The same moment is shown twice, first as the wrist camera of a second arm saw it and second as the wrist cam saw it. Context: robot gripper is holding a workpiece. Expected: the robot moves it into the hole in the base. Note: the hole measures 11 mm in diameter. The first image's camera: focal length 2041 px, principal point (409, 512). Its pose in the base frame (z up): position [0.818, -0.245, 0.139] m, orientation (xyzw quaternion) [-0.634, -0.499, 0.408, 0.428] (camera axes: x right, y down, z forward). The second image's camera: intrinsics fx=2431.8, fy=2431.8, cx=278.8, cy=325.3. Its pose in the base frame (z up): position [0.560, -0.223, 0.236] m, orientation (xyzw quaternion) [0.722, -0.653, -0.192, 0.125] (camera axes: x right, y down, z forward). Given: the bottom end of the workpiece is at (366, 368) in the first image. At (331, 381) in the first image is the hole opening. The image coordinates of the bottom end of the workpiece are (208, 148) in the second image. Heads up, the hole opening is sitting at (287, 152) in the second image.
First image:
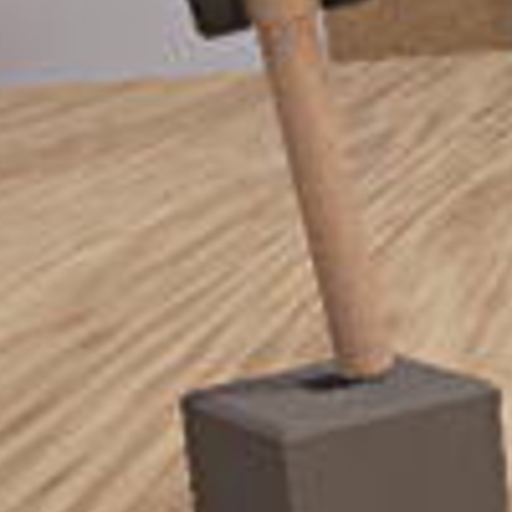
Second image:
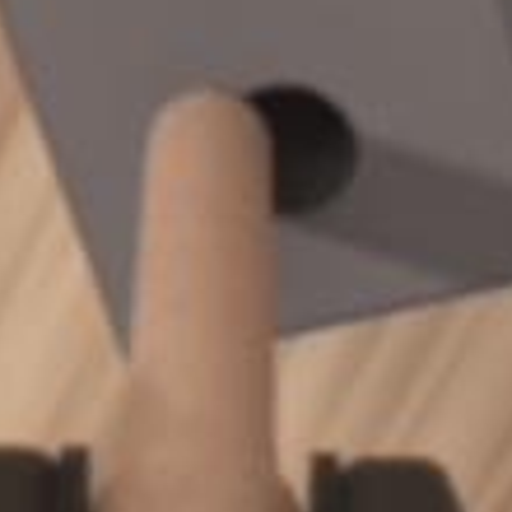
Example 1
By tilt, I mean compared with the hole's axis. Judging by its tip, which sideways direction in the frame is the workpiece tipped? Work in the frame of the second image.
Left
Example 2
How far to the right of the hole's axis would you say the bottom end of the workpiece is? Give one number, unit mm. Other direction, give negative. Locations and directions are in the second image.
-6.0
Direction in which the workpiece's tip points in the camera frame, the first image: [0.22, 0.92, 0.32]
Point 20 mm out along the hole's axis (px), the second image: (256, 255)
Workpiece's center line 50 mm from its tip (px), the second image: (199, 459)
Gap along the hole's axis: 1.6 mm
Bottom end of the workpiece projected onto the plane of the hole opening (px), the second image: (211, 140)
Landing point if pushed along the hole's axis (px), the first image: (367, 377)
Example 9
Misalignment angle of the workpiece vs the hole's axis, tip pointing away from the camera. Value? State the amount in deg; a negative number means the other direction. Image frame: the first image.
+1
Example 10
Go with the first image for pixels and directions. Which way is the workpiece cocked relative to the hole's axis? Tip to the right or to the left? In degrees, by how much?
Right, 7°
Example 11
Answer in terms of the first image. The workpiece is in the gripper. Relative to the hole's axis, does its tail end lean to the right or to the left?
Left
